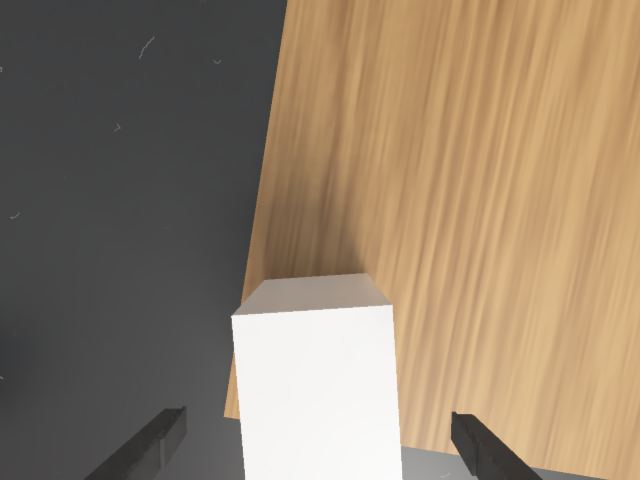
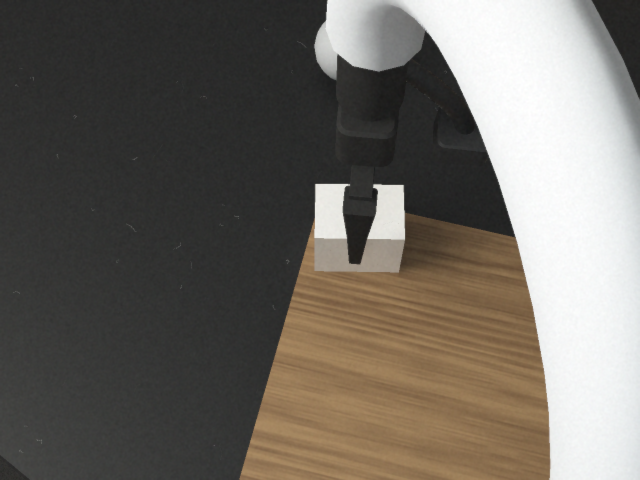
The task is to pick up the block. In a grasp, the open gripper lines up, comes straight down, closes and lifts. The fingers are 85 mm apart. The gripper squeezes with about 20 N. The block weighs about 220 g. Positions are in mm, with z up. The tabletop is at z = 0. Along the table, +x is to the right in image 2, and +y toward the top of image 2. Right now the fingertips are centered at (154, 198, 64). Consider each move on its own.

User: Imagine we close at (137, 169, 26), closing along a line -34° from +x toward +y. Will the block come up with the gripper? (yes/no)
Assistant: no

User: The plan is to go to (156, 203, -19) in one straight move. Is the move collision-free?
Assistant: No.

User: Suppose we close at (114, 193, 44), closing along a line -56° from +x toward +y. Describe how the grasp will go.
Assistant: It slips out as the fingers close.

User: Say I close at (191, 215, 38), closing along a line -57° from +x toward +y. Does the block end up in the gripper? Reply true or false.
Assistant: false

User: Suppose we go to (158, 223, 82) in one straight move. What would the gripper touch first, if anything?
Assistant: Nothing

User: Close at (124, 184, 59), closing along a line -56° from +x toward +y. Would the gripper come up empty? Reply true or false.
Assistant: true

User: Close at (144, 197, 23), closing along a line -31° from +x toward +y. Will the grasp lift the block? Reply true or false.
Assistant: false

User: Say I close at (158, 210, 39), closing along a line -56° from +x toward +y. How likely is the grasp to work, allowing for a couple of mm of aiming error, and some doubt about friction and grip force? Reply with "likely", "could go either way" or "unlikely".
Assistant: unlikely

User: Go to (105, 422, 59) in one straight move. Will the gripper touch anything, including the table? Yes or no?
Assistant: Yes

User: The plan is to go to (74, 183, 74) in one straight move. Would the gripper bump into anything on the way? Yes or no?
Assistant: No
